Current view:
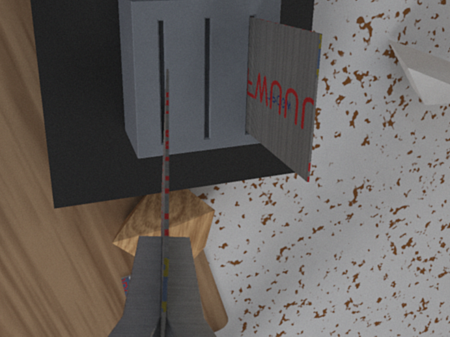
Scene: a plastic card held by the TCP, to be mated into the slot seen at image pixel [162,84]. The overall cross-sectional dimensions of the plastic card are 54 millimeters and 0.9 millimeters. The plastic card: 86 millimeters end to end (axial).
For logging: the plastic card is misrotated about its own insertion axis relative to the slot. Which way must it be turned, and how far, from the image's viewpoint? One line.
counterclockwise 2 degrees

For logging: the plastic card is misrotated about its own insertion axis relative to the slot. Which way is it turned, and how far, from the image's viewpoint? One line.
clockwise 2 degrees

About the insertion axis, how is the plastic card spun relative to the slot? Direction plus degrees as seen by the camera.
CW 2°

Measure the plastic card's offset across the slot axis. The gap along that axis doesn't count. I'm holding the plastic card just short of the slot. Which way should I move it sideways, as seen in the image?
Right.

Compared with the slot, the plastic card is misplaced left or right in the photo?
Left

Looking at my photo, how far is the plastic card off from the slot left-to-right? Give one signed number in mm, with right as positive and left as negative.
-5.2 mm

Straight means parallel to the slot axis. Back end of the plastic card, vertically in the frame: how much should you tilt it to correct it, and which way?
10°, up

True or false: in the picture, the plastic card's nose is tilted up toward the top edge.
True

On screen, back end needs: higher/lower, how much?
Higher, 10°

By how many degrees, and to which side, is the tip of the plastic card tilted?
14° to the right

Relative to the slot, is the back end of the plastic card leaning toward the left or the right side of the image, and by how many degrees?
Toward the left side, 14 degrees

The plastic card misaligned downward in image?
Yes

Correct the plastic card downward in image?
No

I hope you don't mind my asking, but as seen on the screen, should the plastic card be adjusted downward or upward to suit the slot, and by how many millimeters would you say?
Upward, 12.7 mm
